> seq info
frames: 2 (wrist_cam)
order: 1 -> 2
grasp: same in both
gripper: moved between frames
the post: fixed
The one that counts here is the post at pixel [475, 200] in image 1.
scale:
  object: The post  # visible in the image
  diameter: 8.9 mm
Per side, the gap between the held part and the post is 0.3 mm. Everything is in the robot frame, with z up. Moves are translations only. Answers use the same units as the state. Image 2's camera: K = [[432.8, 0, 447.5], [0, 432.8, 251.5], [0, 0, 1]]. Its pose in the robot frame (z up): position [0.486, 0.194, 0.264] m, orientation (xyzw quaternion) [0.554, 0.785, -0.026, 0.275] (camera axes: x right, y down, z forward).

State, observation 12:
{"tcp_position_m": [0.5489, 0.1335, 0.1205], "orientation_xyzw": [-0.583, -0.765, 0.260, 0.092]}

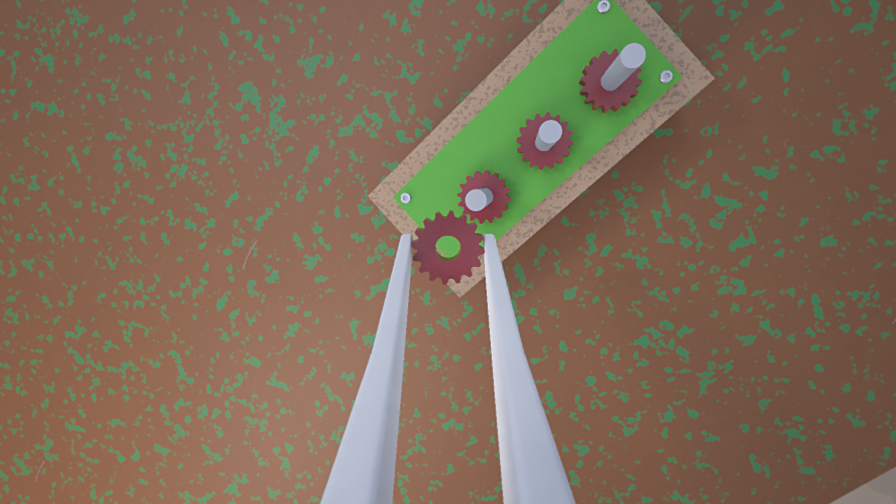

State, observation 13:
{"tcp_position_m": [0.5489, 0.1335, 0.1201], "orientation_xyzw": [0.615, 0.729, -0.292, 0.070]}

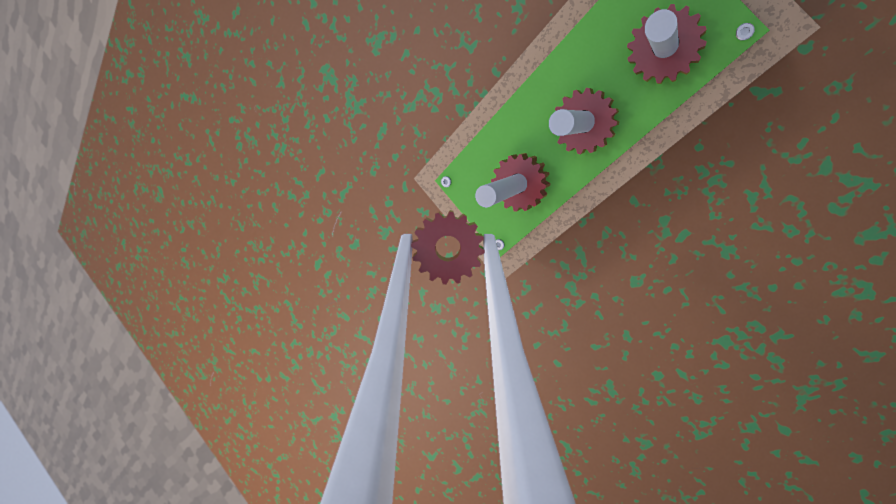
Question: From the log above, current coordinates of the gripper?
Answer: [0.5489, 0.1335, 0.1201]
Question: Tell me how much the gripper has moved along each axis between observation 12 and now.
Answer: [0.0000, 0.0000, -0.0004]
